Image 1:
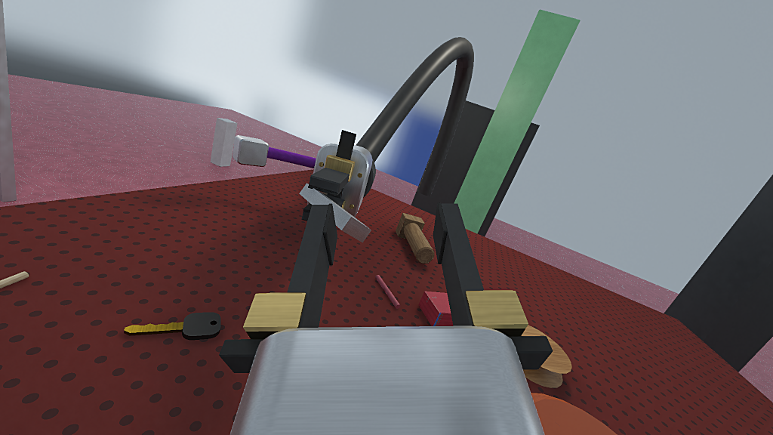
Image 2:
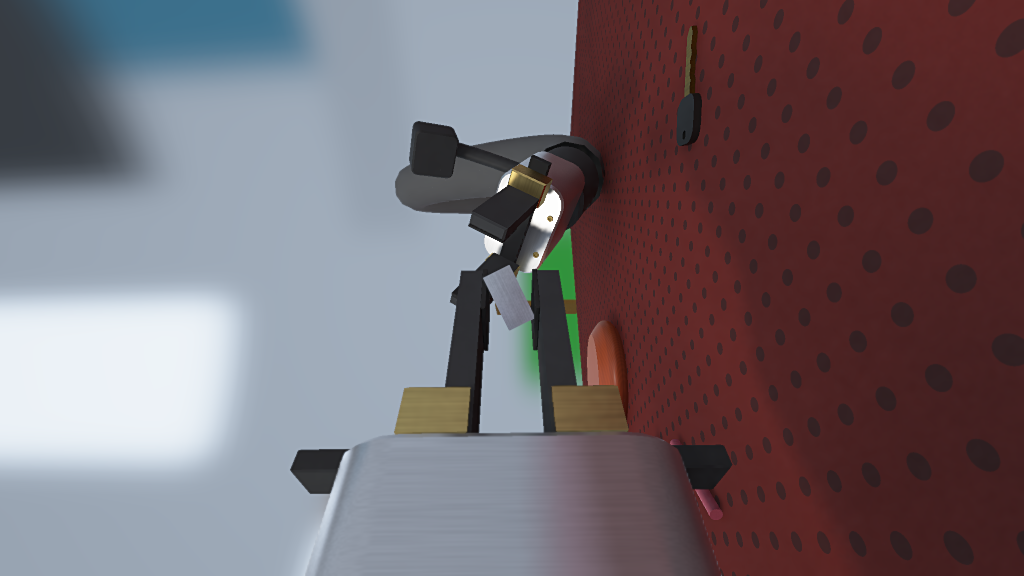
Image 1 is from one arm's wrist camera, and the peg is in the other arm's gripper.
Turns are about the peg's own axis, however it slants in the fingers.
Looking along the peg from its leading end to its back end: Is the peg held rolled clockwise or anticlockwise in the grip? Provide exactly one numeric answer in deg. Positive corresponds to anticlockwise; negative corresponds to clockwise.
-26

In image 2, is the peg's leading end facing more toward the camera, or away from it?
away

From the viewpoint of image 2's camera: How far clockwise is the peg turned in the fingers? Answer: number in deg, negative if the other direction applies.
-26

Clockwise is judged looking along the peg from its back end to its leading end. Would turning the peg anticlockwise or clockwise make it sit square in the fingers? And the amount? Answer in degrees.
clockwise, 26°

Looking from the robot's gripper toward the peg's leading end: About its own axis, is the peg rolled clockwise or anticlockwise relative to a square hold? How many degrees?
anticlockwise, 26°
